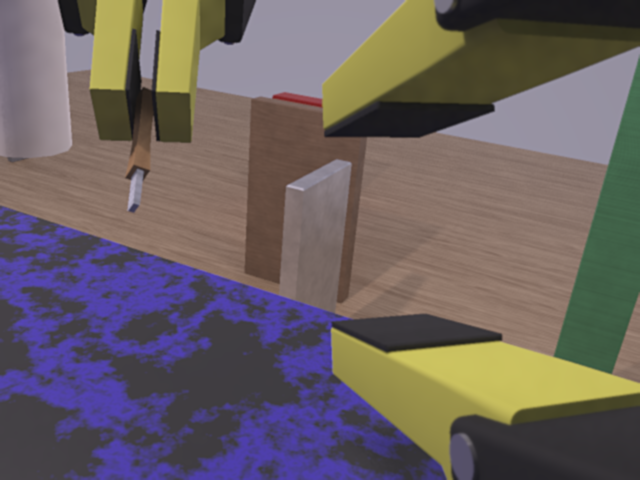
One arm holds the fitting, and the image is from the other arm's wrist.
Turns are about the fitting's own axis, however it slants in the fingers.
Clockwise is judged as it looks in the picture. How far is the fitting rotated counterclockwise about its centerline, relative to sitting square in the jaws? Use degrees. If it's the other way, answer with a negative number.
-27
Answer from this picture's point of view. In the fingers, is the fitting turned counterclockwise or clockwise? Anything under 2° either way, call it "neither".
clockwise
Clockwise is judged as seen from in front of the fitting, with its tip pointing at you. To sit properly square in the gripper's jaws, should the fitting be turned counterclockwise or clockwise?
counterclockwise
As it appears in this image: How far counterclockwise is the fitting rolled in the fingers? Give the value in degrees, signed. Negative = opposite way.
-27
